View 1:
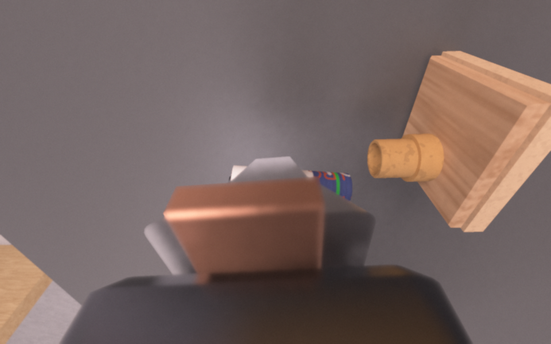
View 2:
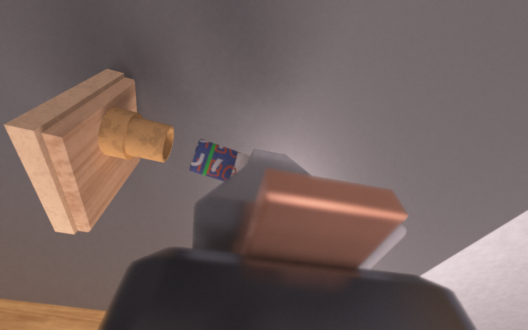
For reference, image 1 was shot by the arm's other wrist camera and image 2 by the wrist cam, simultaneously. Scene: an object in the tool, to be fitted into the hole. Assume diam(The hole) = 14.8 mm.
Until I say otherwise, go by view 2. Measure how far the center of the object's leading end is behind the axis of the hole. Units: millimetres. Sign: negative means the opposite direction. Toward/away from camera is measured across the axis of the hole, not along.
-14.1

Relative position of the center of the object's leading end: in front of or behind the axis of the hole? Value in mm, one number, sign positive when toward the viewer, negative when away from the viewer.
+14.1

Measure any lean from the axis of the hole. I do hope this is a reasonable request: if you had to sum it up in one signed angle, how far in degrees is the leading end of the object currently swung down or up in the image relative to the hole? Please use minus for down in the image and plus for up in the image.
+6°

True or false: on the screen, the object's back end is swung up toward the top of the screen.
False

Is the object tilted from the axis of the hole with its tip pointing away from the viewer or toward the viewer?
toward

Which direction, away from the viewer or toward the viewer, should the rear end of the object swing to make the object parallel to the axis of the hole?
toward
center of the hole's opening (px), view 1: (374, 158)
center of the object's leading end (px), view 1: (346, 189)
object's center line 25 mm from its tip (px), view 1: (290, 185)
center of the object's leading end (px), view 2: (194, 154)
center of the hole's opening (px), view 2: (168, 144)
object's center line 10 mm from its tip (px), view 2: (217, 162)
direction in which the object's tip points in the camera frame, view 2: [-0.92, -0.31, -0.24]
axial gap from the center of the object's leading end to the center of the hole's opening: 14.3 mm
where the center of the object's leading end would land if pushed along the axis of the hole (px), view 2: (158, 146)
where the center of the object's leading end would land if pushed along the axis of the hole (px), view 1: (379, 188)

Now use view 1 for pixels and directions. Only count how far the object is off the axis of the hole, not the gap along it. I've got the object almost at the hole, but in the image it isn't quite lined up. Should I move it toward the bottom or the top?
top

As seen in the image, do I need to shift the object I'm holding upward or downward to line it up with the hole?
upward
